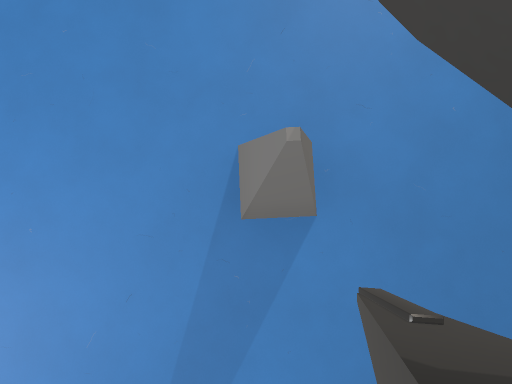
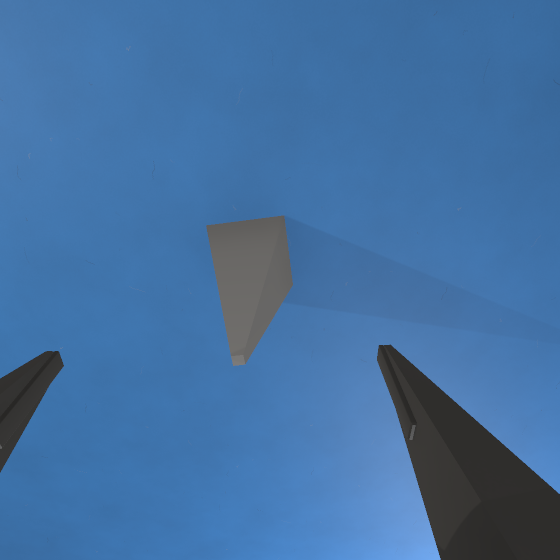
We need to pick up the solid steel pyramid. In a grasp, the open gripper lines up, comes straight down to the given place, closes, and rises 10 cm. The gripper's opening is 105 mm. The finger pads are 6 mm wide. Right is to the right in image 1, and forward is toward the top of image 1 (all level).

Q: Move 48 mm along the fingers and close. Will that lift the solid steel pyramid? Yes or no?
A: No
